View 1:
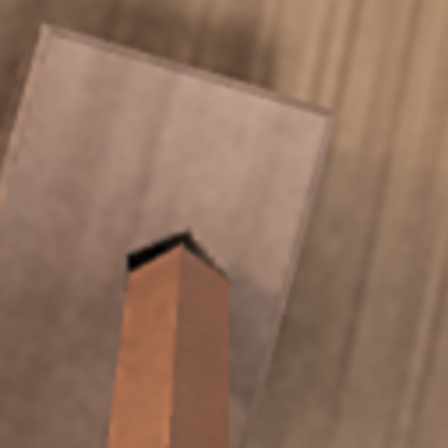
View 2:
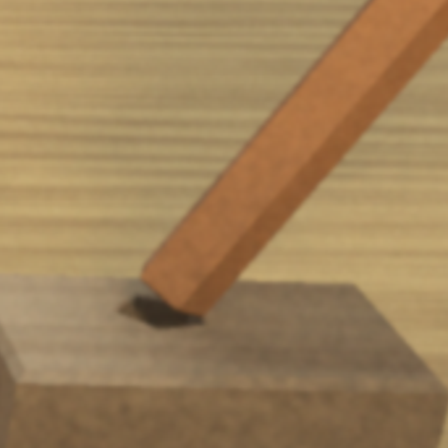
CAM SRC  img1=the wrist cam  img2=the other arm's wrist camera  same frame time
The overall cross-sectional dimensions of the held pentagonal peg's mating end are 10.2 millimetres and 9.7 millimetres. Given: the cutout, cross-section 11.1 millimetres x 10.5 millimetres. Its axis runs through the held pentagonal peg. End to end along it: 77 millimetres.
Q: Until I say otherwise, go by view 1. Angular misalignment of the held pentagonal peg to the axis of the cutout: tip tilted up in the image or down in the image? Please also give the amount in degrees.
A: up, 27°

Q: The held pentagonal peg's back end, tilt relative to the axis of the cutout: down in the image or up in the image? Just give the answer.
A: down

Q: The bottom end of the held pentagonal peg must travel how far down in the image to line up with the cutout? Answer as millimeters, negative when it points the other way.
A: 0

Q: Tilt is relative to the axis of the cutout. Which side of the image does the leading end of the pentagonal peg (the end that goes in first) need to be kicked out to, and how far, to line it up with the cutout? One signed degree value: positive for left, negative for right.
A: 12°

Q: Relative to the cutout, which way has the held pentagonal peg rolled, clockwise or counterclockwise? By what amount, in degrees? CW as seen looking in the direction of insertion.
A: counterclockwise, 14°

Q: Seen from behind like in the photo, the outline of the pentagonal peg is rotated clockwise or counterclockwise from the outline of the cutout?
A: counterclockwise
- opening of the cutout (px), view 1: [174, 285]
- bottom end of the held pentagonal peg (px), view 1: [178, 290]
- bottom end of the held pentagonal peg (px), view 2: [167, 293]
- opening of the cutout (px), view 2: [161, 311]
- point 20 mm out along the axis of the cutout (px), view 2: [190, 159]
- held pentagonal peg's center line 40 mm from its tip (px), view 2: [391, 32]
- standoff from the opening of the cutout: 3 mm
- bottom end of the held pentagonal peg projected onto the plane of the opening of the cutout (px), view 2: [164, 311]
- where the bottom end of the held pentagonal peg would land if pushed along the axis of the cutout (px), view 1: [173, 288]
